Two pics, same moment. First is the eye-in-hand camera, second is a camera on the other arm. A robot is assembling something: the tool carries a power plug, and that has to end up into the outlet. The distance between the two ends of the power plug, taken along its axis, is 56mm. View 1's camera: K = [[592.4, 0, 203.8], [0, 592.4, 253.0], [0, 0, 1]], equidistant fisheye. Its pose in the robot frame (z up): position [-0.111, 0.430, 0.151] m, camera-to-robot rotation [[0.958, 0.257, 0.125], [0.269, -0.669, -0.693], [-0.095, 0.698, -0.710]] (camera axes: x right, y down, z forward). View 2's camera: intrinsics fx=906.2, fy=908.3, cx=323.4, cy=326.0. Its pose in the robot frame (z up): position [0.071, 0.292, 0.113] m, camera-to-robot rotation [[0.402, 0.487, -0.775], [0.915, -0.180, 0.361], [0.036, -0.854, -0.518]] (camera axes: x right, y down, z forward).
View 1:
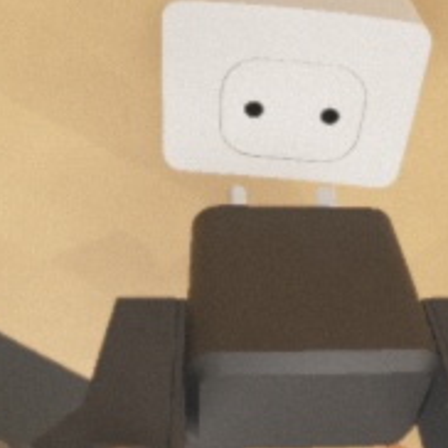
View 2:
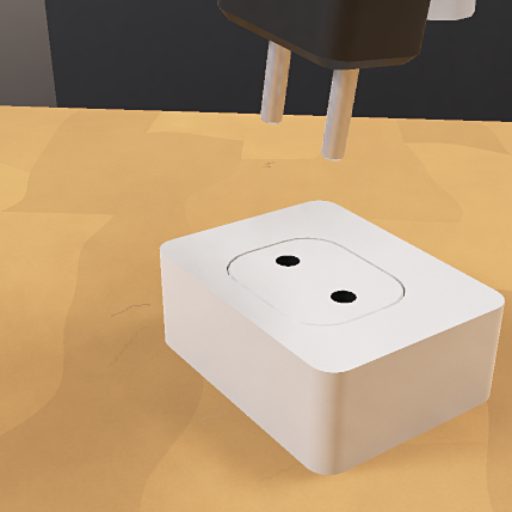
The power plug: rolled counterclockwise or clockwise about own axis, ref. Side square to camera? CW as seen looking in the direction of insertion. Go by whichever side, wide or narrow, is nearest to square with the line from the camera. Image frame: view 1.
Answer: Clockwise
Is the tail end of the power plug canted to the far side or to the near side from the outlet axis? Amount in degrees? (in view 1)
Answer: Near side, 4 deg
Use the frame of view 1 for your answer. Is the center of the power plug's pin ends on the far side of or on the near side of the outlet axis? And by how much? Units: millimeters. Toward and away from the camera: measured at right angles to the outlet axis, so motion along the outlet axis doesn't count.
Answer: Far side, 2 mm
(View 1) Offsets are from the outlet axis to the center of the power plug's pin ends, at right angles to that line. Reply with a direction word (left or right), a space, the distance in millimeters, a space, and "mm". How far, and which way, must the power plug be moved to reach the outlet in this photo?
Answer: right 3 mm
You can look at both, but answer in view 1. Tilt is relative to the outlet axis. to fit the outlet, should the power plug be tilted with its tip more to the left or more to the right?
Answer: right
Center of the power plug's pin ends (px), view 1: [280, 193]
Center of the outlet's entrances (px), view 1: [292, 112]
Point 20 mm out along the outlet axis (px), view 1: [294, 158]
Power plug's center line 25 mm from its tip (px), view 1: [292, 272]
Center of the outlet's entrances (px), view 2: [314, 278]
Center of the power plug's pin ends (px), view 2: [300, 138]
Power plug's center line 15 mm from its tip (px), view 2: [311, 60]
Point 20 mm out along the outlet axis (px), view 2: [317, 188]
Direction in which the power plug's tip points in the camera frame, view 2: [-0.15, 0.84, 0.52]
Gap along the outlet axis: 30 mm
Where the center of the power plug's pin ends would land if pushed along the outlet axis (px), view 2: [297, 275]
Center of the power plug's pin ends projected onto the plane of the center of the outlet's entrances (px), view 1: [279, 119]
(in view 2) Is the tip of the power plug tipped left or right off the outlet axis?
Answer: Left
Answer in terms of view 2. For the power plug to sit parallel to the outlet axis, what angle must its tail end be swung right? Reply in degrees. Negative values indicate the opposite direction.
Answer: -7
